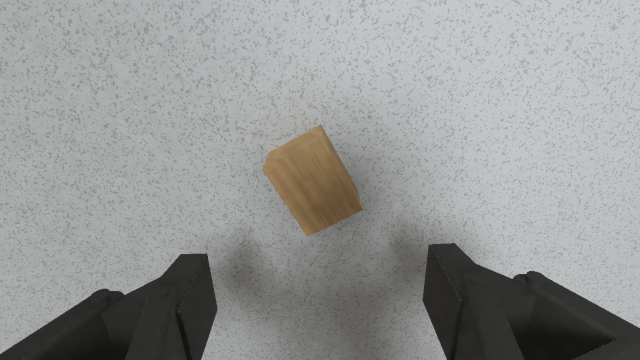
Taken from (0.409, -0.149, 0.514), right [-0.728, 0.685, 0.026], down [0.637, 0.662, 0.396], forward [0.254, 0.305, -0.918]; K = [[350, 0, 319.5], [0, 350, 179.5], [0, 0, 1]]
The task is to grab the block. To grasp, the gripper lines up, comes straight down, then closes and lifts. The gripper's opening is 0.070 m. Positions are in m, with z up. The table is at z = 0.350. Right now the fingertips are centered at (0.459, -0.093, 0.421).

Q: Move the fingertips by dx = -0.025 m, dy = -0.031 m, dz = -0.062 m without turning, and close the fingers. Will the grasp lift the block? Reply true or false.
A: false

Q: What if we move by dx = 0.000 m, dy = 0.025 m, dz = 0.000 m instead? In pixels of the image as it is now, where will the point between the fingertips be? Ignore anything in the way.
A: (368, 319)

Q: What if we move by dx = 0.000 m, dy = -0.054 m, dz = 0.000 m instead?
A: (188, 168)
